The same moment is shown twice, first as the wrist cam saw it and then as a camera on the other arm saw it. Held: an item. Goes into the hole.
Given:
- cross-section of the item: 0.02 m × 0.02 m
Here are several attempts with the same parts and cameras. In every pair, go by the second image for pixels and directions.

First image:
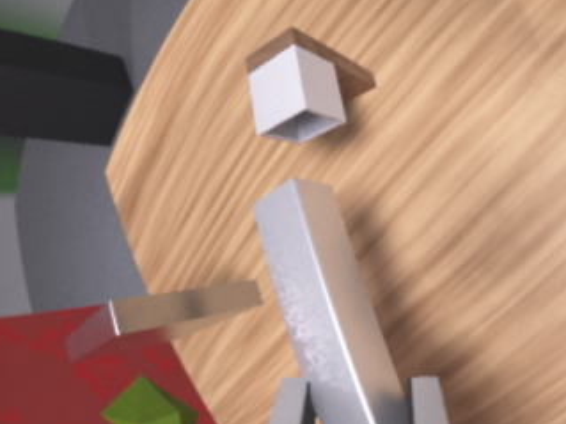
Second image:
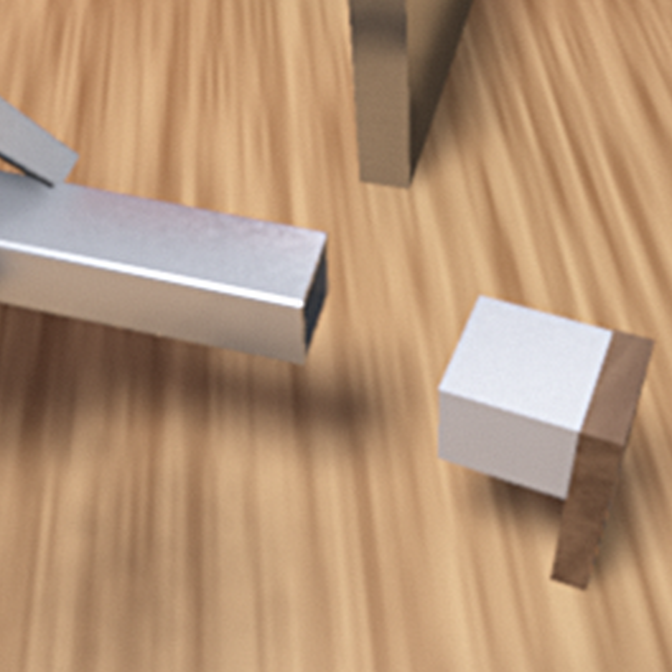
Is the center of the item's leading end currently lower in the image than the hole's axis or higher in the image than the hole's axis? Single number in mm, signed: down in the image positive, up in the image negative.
-7.1
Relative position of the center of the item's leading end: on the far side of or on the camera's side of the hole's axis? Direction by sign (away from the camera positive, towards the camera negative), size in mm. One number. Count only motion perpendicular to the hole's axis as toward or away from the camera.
-16.2
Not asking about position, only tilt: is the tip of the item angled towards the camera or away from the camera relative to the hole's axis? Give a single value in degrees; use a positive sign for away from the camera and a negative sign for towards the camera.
+8
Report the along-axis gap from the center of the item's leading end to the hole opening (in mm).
29.2

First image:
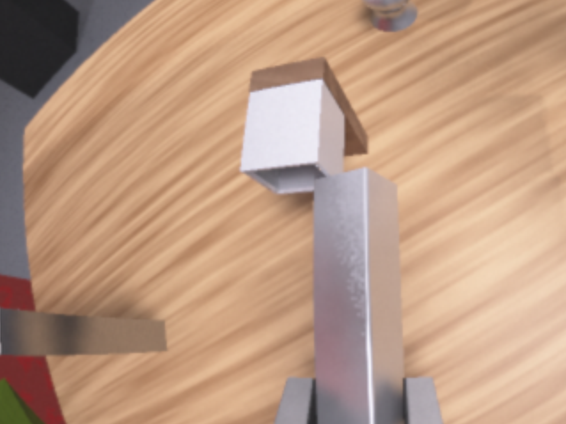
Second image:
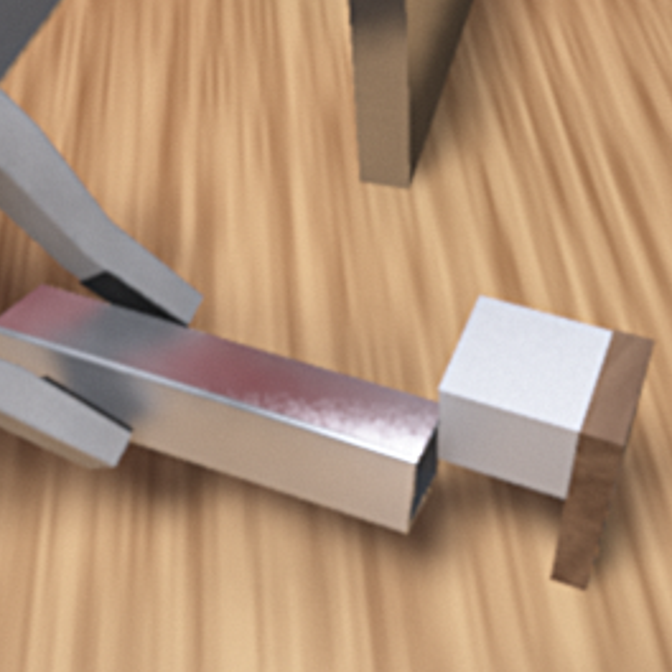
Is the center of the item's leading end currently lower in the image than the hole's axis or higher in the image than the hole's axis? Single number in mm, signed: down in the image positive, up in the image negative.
+19.5
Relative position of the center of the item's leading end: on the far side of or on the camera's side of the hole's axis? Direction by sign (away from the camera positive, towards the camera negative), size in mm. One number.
-3.6
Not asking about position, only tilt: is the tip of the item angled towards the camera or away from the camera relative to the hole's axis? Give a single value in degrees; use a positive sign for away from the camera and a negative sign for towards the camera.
0
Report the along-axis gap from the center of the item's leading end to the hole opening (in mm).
0.2

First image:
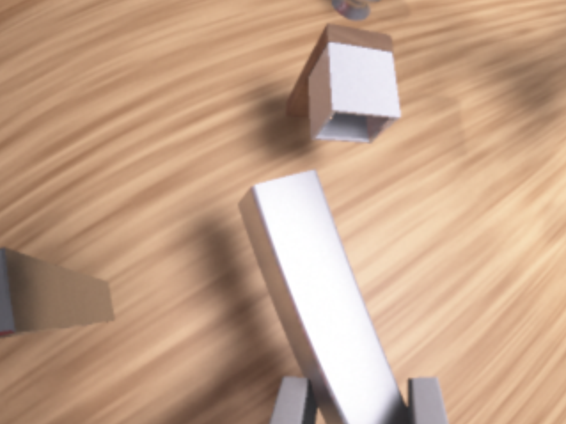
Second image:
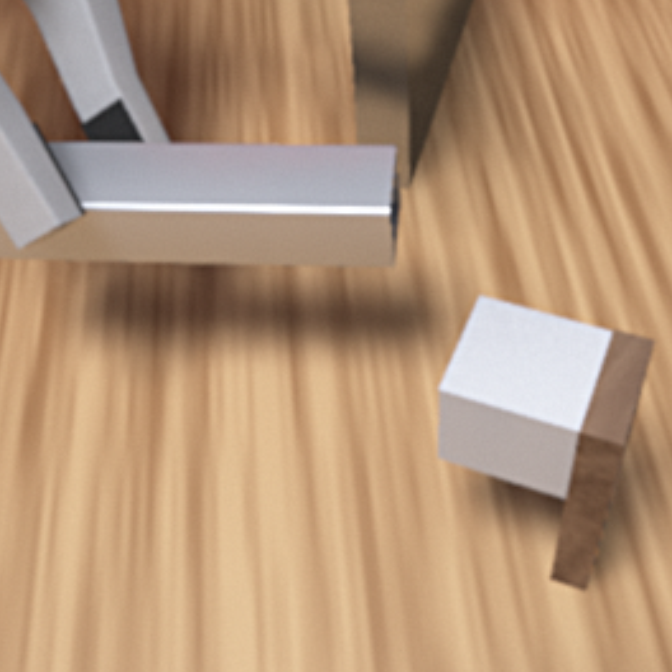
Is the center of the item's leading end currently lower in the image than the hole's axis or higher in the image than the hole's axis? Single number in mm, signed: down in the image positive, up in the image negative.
-31.4
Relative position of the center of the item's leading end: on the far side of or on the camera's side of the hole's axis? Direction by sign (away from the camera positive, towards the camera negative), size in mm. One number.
+11.1
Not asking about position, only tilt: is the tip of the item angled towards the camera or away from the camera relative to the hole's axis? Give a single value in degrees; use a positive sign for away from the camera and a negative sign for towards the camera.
+9
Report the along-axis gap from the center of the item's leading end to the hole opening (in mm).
25.9

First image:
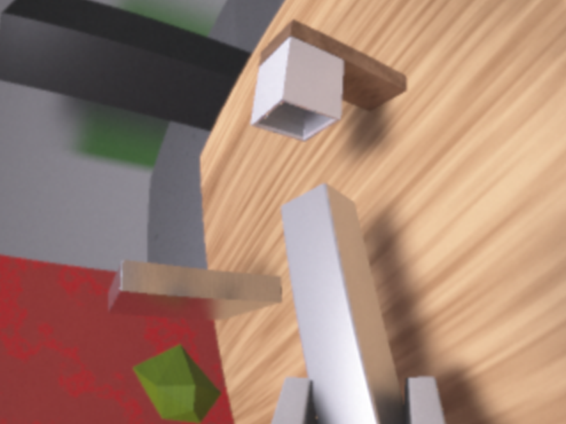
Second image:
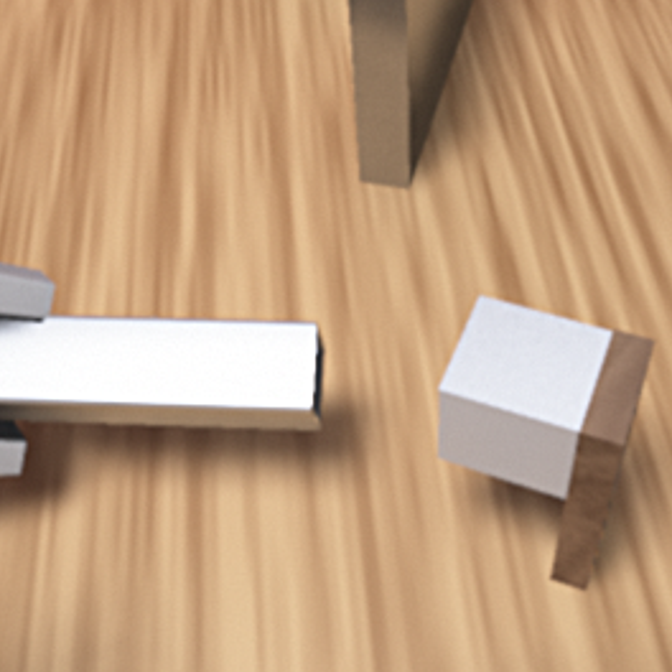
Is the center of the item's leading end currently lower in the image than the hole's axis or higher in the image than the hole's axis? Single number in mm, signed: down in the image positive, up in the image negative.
+8.5
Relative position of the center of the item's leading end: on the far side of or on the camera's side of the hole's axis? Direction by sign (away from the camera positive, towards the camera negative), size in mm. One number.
+6.5
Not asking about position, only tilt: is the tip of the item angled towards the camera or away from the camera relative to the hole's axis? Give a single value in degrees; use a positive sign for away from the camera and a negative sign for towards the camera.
+10
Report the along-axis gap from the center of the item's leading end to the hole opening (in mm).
31.0
